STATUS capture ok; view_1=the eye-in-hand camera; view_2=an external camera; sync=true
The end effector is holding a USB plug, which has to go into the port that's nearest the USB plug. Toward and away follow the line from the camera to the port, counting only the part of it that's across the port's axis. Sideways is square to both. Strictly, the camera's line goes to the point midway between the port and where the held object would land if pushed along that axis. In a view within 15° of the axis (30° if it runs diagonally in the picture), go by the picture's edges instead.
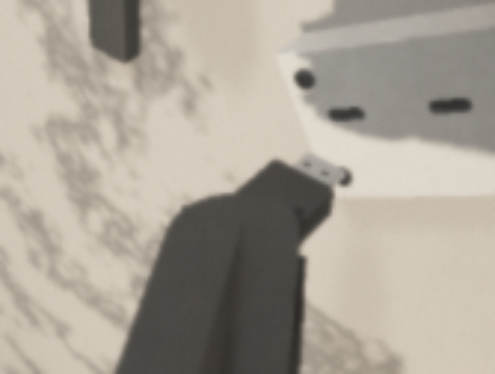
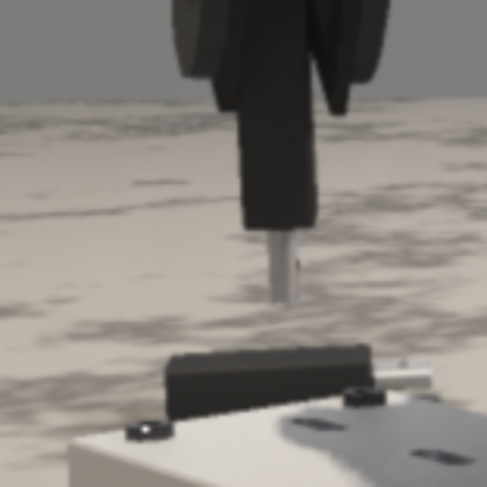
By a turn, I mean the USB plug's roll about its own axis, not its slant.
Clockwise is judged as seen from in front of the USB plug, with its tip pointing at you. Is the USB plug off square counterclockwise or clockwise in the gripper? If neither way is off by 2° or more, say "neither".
Counterclockwise
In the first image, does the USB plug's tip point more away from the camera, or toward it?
Away
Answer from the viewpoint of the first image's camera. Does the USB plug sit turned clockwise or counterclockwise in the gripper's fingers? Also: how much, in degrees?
12° clockwise
